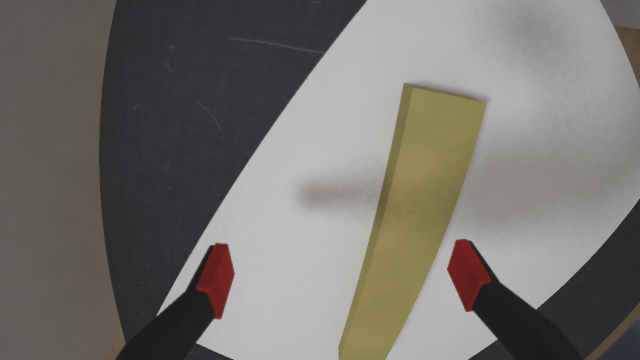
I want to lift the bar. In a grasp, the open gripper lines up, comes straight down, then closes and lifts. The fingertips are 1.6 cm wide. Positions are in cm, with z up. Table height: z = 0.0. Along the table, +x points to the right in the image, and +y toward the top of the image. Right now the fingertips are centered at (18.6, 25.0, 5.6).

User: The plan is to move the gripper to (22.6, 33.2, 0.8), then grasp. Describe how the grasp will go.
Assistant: The fingers miss it, and close on air.
